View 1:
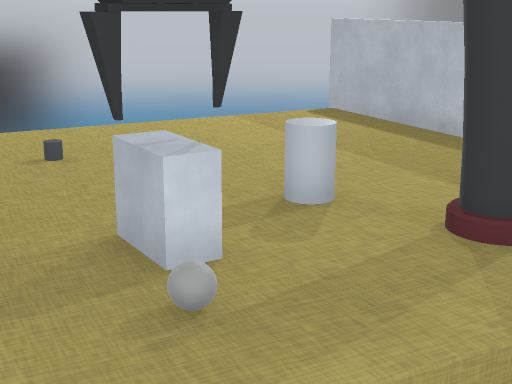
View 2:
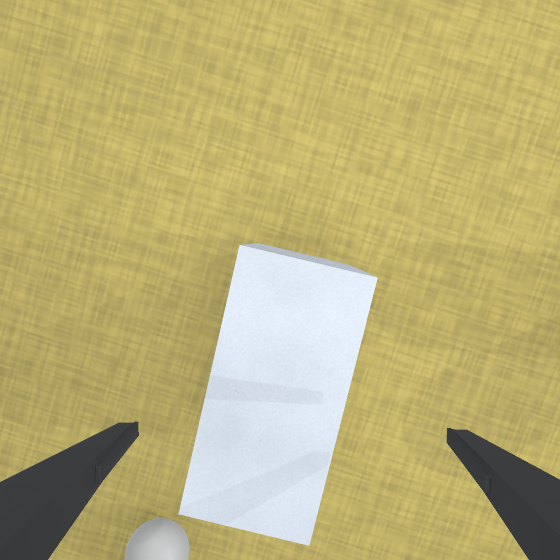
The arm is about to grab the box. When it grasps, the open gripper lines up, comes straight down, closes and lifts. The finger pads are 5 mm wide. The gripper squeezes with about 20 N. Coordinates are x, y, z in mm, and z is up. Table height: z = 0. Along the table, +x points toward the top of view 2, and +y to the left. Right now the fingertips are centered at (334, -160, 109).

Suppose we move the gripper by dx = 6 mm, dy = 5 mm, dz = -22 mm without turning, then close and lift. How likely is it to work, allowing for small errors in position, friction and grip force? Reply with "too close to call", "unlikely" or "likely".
too close to call

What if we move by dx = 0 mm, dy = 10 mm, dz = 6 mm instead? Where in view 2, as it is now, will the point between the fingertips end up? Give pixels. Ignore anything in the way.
(256, 439)

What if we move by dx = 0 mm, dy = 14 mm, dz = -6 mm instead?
(245, 423)

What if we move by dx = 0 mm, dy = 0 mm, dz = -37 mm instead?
(291, 392)

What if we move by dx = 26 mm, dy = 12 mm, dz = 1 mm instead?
(250, 345)
